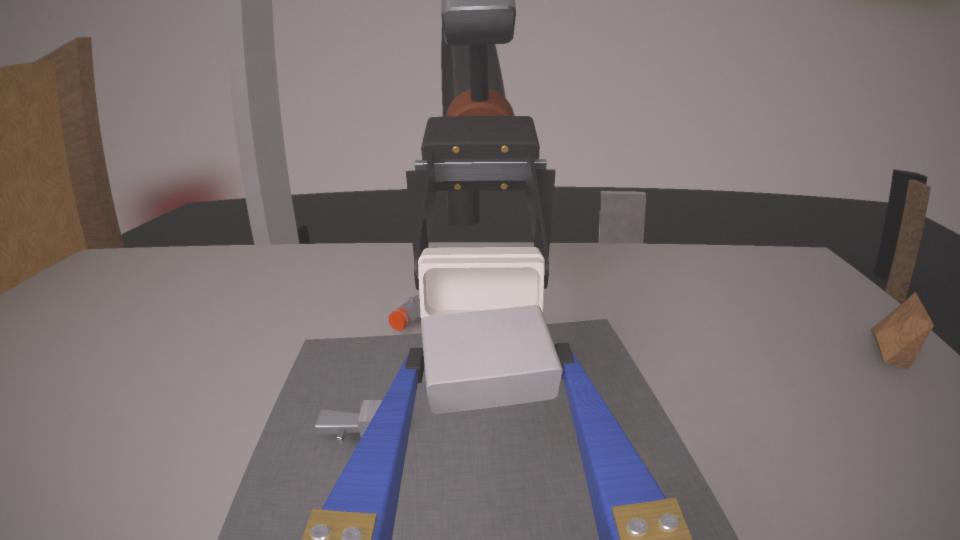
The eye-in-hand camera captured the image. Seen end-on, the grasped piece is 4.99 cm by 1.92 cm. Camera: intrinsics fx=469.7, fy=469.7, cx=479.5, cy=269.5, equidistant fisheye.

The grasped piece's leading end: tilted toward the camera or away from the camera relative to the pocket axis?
toward
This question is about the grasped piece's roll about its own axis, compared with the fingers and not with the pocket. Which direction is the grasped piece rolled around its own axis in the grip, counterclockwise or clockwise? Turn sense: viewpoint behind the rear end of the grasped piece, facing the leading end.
clockwise
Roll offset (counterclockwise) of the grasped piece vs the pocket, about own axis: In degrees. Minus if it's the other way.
1.5
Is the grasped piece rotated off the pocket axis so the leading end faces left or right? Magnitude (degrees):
left, 8.3°
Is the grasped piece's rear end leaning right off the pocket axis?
yes
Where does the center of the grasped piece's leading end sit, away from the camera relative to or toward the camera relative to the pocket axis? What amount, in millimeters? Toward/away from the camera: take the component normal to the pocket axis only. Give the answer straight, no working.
away, 5.7 mm
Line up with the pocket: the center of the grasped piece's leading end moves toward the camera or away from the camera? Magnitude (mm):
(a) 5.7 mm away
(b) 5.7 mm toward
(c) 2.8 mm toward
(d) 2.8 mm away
b
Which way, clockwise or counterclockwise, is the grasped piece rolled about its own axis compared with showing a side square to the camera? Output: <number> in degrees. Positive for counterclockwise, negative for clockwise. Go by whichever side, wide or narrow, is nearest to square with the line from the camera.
-8.2
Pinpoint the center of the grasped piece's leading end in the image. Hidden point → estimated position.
(481, 326)
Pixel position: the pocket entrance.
(481, 292)
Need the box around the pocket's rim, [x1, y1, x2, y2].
[422, 267, 540, 317]
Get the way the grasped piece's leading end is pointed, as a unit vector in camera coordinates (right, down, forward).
[-0.14, -0.60, 0.79]
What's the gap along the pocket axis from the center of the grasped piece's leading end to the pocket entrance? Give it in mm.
28.6 mm
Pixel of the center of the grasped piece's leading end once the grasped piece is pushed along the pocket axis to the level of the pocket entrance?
(481, 304)
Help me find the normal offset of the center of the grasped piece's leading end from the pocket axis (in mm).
5.7 mm
